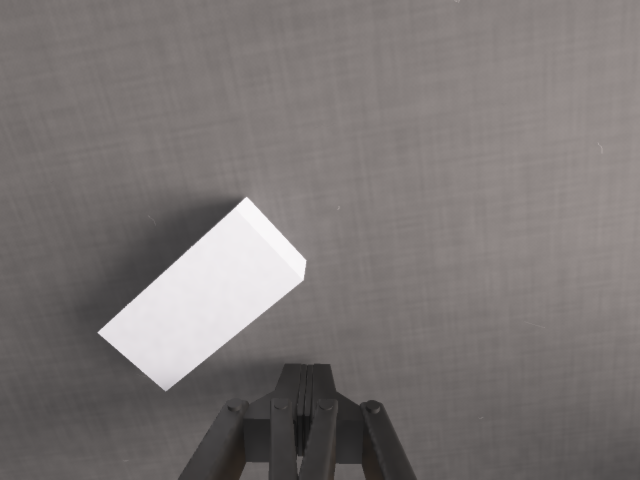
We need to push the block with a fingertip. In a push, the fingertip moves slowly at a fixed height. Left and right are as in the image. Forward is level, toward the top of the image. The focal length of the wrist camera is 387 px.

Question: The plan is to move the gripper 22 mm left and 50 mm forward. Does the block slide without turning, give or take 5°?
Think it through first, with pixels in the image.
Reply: The push goes from (307, 382) to (245, 263).
In the image, it goes mostly up.
The center of mass is at (205, 295). Projected to the push's height, it's at (208, 290).
The push's line passes right of the center of mass.
Pushing up, right of the center of mass, turns it counterclockwise.
Answer: No.

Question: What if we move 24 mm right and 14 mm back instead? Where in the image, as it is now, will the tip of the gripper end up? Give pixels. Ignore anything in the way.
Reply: (366, 412)

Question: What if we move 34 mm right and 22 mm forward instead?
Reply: (397, 334)

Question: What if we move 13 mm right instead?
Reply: (339, 383)

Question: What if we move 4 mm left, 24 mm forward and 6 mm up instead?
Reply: (294, 336)
